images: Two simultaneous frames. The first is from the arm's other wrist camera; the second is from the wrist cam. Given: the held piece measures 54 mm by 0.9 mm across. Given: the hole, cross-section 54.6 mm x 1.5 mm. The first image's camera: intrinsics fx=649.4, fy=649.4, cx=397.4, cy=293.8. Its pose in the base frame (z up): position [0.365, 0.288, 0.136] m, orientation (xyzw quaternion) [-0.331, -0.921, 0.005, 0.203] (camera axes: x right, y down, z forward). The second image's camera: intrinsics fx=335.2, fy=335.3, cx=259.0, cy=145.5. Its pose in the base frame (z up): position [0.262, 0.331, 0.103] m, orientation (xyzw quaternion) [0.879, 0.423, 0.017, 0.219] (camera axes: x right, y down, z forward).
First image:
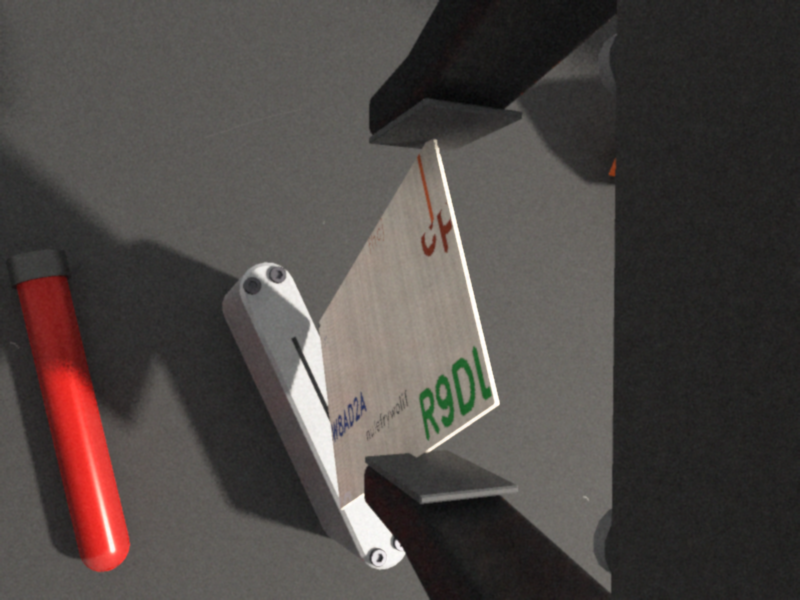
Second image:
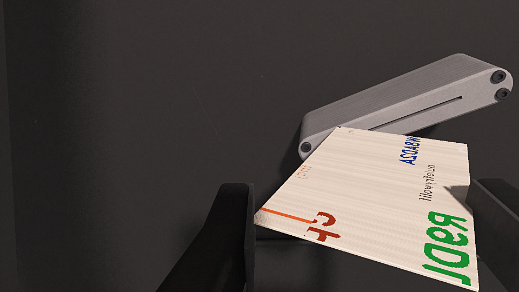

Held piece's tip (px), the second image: (397, 135)
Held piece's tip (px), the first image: (329, 410)
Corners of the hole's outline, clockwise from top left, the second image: (345, 137), (459, 96), (460, 99), (346, 140)
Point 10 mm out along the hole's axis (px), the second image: (405, 126)
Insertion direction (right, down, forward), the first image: [-0.37, 0.14, 0.92]
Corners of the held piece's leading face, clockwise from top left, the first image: (318, 328), (321, 328), (342, 503), (339, 504)
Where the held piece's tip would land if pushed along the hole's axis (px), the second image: (391, 126)
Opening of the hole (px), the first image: (331, 420)
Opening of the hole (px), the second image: (400, 119)
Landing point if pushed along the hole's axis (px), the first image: (319, 409)

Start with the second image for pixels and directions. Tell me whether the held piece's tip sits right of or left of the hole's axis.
Left

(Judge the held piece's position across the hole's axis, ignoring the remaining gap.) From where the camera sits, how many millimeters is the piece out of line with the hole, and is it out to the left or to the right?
3 mm, to the left

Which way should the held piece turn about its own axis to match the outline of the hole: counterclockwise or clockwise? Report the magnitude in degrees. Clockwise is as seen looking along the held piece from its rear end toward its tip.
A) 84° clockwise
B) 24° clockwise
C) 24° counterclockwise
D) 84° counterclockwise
C

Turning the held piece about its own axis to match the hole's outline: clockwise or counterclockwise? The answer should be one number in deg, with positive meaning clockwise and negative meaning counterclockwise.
-24
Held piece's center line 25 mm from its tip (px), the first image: (356, 379)

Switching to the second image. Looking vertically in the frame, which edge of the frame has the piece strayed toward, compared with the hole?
The bottom edge

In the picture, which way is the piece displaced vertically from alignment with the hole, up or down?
Down

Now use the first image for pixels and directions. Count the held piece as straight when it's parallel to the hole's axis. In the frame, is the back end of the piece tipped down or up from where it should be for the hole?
up

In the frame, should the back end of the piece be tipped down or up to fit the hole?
down
